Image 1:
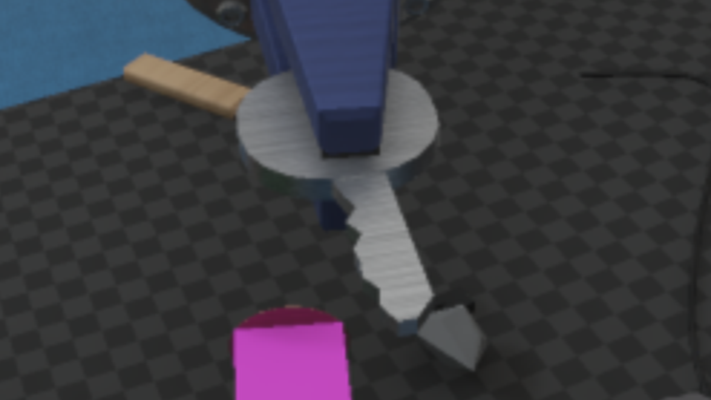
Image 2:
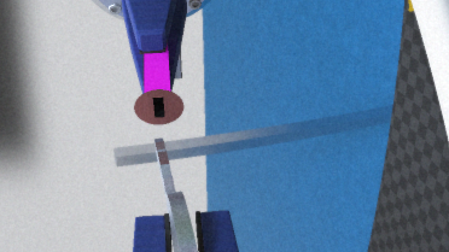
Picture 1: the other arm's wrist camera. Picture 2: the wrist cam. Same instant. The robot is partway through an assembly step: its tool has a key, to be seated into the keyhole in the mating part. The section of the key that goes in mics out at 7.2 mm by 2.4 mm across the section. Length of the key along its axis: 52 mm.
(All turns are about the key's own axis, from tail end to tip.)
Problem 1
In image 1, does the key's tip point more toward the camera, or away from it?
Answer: toward

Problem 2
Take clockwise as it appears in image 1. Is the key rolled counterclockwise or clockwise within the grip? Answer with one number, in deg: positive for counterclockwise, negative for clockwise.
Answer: 0

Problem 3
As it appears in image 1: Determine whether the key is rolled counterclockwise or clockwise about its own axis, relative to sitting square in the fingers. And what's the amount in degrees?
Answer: 0°
